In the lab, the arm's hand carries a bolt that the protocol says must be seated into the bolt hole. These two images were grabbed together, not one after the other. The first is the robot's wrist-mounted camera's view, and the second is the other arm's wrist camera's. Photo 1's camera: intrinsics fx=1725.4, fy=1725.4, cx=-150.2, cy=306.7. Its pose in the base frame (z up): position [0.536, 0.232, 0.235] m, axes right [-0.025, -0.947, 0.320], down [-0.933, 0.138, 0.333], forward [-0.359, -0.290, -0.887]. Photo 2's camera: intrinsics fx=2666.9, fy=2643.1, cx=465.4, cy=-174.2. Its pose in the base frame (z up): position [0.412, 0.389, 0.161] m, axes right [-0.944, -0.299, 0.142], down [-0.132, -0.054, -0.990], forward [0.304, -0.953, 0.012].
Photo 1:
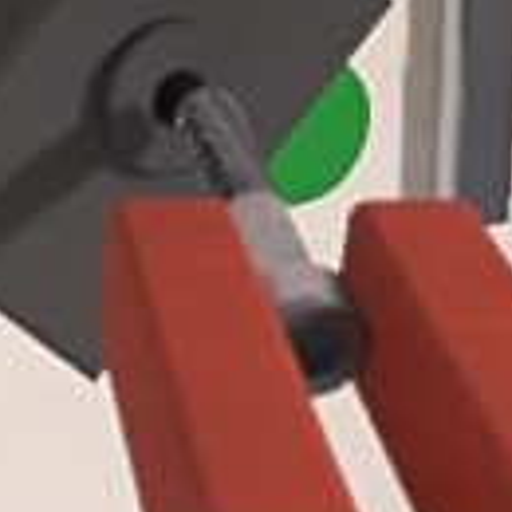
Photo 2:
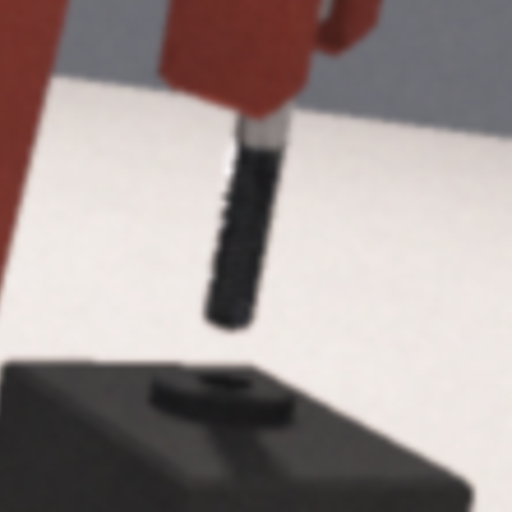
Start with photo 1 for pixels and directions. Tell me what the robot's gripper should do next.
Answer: Tilt the bolt's rear end 16.6° toward the top of the picture and 12.8° away from the viewer, pivoting on its tip. Move the bolt 0.8 mm away from the viewer. Then slide it straight in.
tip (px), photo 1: (206, 114)
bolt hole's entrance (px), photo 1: (180, 100)
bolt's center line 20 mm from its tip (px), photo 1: (257, 228)
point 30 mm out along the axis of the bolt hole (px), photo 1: (394, 200)
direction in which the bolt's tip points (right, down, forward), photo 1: [0.00, -0.50, 0.87]
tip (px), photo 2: (227, 319)
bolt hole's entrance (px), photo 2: (225, 381)
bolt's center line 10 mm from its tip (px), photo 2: (245, 223)
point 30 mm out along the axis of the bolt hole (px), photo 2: (272, 56)
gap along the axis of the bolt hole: 5.8 mm
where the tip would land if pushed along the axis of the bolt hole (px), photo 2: (218, 381)
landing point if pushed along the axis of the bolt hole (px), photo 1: (171, 98)
